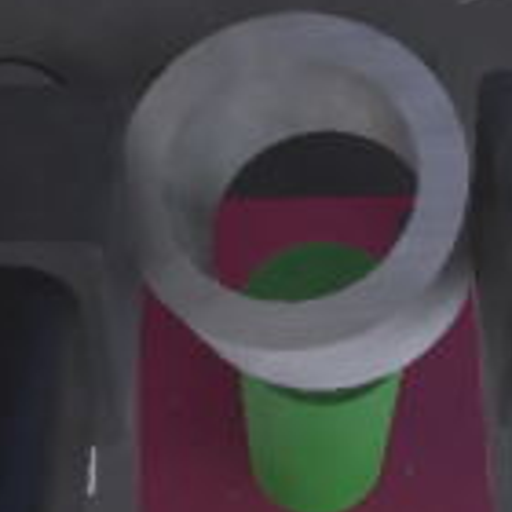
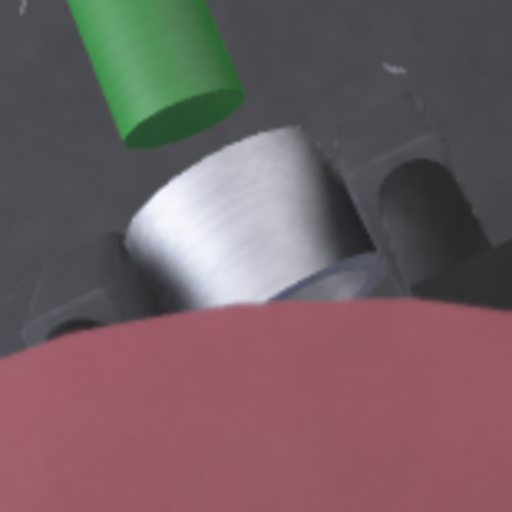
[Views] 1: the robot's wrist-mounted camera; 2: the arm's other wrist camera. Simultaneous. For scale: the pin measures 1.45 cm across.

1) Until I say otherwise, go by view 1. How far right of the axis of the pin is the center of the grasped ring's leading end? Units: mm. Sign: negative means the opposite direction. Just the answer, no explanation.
0
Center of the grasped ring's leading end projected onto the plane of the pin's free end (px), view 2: x=193, y=128
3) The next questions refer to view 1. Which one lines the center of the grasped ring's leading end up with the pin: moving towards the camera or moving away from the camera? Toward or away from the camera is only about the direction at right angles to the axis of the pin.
Towards
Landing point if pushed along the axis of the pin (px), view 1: x=321, y=271
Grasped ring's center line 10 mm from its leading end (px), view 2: x=265, y=266
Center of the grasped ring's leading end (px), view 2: x=220, y=193
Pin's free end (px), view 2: x=185, y=119
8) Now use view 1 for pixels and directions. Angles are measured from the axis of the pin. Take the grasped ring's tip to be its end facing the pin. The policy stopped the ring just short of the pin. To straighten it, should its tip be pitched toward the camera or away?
Its tip should be pitched toward the camera.
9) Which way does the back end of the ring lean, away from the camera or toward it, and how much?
Toward the camera, 6 degrees.
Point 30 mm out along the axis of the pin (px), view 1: x=329, y=184
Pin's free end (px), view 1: x=322, y=322
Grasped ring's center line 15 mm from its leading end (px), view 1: x=293, y=183
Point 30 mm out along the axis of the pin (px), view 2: x=288, y=370
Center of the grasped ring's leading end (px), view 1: x=322, y=237
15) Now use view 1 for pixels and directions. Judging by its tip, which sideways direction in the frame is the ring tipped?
Right
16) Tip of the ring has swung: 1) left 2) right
2
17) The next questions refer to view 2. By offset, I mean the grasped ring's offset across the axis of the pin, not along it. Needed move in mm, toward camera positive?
4 mm
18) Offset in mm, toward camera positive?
-4 mm
